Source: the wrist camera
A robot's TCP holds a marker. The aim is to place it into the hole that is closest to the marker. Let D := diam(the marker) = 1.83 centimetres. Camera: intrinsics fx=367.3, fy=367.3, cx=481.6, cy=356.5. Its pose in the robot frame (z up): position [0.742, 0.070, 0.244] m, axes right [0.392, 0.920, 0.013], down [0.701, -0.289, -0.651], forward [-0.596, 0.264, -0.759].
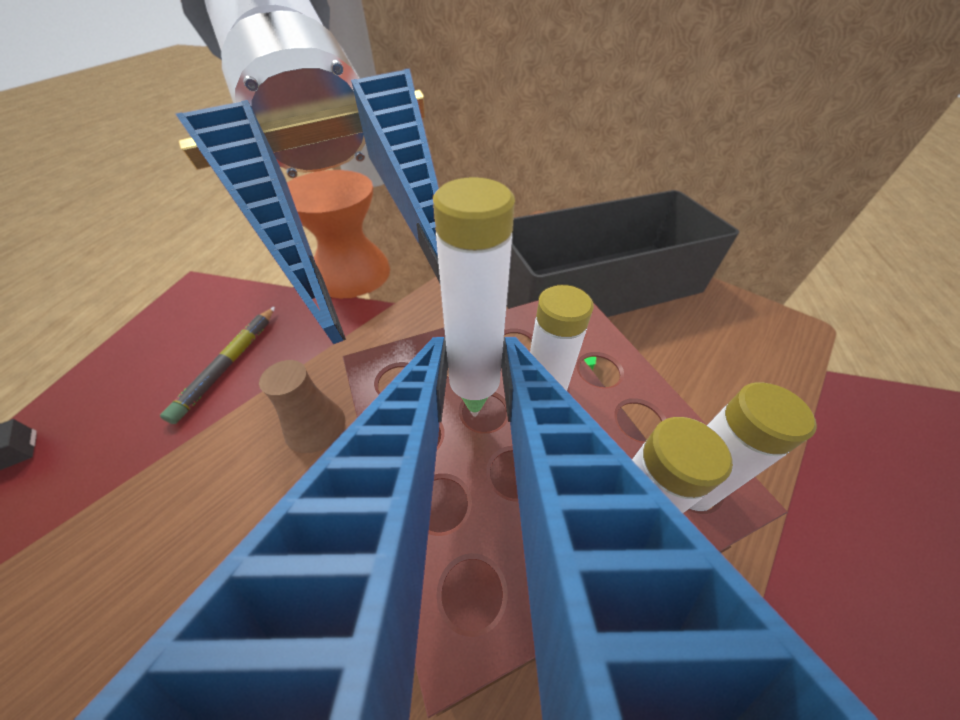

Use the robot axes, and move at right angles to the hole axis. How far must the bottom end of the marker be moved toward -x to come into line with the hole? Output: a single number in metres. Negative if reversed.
0.001
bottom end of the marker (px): (474, 414)
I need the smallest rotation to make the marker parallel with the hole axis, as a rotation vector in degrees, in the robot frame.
[0, 0, 0]
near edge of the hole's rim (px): (484, 430)
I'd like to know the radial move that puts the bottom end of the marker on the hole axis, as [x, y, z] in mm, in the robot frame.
[-1.0, 4.7, 0.0]
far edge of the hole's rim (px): (484, 392)
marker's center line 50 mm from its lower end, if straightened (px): (474, 328)
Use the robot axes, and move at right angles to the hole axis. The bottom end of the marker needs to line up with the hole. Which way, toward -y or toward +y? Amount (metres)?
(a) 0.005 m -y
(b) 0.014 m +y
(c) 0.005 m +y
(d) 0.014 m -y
c
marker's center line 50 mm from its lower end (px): (474, 328)
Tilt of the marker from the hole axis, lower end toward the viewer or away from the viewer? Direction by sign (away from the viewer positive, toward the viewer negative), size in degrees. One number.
0.0
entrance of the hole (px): (484, 410)
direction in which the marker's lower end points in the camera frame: [-0.01, 0.65, 0.76]
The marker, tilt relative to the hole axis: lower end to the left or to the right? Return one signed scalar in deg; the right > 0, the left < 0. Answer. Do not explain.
0.0
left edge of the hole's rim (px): (462, 410)
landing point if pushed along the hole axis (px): (474, 416)
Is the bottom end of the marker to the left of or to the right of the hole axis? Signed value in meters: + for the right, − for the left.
-0.004
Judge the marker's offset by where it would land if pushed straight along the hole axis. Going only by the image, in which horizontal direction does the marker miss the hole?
Leftward
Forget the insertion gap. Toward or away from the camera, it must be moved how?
Away from the camera
